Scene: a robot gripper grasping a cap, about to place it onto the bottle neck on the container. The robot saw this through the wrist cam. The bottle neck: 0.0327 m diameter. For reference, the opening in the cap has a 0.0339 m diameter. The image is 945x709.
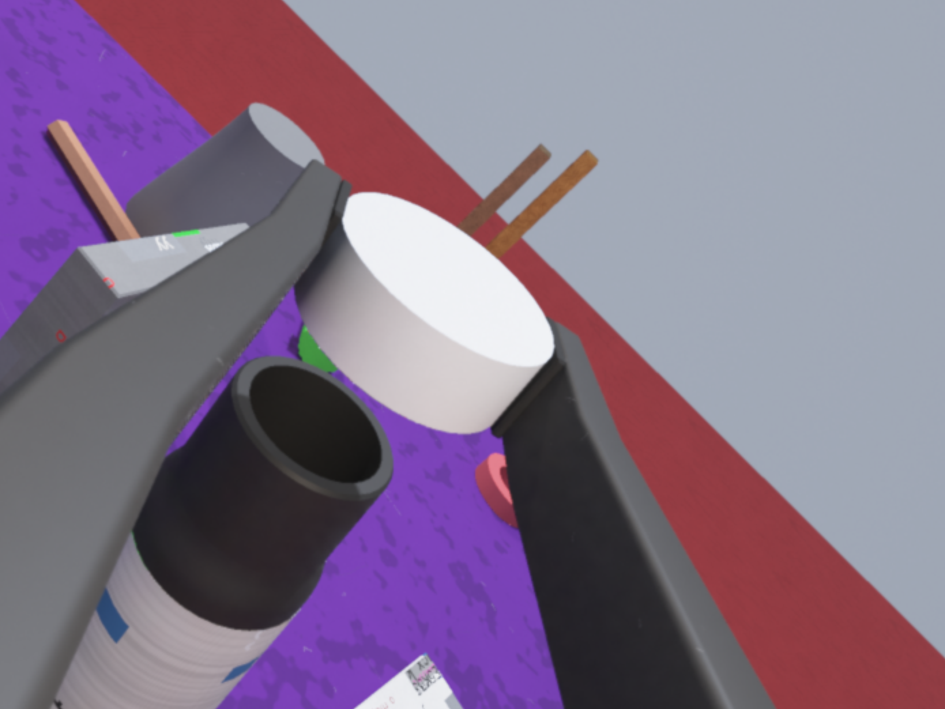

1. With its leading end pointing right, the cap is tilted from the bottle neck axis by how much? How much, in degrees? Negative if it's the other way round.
0.6

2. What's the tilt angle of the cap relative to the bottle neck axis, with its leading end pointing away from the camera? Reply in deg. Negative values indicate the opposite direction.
1.4

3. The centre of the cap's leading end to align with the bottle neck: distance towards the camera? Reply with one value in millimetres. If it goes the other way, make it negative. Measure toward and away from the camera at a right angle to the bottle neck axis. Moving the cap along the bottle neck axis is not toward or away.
-11.2

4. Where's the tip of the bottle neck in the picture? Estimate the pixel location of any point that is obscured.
(317, 421)

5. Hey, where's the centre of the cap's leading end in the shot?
(399, 340)

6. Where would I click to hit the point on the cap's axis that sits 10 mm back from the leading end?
(437, 291)

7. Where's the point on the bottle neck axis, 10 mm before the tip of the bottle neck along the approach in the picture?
(349, 380)

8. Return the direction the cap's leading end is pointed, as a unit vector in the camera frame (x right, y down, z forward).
[-0.56, 0.76, 0.34]

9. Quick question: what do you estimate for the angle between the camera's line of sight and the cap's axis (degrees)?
63.4

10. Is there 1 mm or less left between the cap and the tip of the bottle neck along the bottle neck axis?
no

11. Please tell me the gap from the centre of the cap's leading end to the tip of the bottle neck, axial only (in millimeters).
26.9

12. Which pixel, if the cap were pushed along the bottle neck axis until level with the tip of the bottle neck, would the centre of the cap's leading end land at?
(304, 460)

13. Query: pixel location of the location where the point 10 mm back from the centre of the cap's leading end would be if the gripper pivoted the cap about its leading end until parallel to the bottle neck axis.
(437, 291)
